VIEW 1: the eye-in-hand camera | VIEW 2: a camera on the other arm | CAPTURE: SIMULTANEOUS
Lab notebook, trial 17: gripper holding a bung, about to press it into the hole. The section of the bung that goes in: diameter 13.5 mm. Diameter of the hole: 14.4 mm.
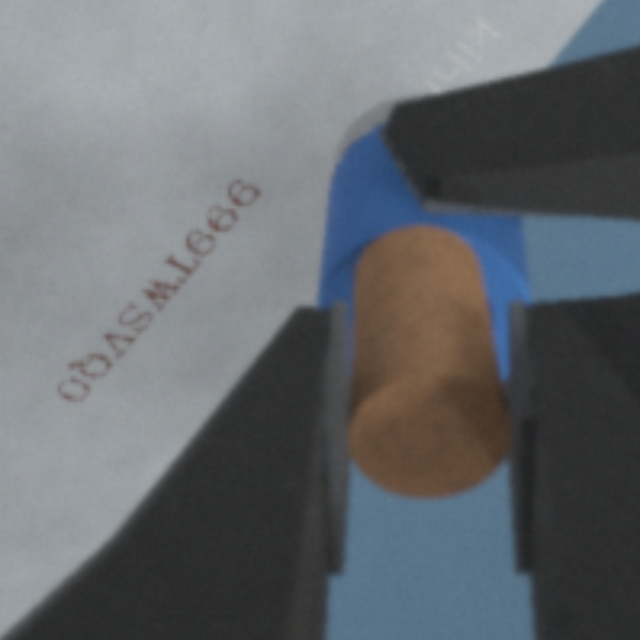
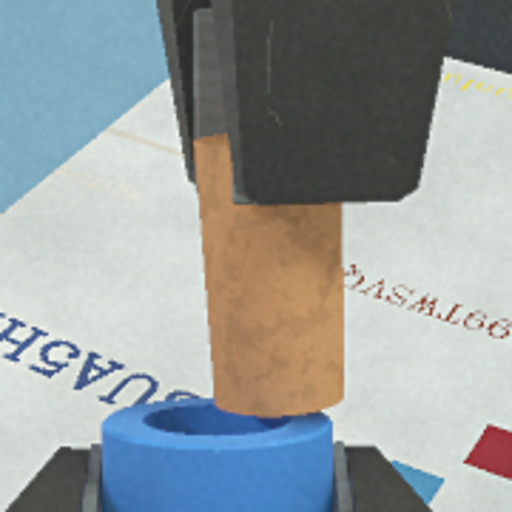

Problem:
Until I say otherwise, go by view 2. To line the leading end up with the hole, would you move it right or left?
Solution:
left
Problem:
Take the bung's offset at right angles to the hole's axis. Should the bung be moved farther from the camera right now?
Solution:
No
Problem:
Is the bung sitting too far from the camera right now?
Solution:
Yes
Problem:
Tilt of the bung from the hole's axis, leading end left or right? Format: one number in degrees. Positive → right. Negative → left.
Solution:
+2
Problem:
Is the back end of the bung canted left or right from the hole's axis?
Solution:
left
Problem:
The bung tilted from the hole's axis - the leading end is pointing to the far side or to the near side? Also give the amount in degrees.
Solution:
3° to the far side
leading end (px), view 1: (418, 278)
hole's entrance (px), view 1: (423, 323)
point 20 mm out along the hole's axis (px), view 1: (424, 435)
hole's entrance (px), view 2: (217, 419)
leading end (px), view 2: (279, 399)
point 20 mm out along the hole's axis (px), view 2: (215, 215)
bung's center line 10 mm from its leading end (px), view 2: (275, 300)
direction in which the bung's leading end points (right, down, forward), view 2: [0.05, 1.00, -0.03]
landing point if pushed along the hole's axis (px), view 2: (279, 414)
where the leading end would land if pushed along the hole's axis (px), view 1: (418, 270)
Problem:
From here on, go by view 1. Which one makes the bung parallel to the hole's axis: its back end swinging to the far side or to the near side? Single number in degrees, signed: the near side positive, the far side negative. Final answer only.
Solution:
+3
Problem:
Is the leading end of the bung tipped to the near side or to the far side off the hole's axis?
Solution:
near side
